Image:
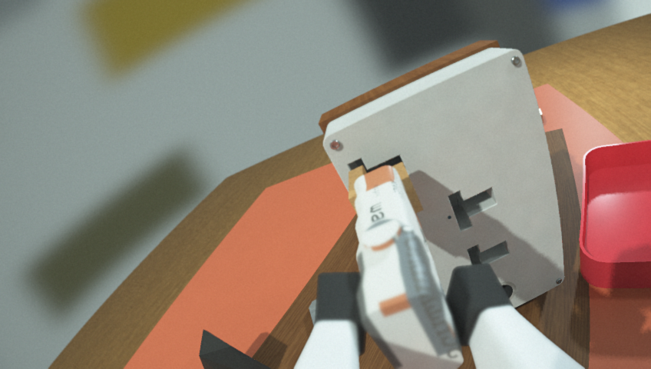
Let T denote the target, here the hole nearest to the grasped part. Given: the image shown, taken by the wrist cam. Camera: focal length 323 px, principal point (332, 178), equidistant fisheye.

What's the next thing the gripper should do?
It's lined up and straight, so slide it straight in.
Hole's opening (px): (381, 175)
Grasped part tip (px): (383, 181)
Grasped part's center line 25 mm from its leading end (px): (389, 206)
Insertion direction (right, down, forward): [0.04, -0.39, 0.92]
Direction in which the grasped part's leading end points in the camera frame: [0.05, -0.39, 0.92]
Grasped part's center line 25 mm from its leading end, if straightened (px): (389, 206)
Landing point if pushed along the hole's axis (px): (381, 175)
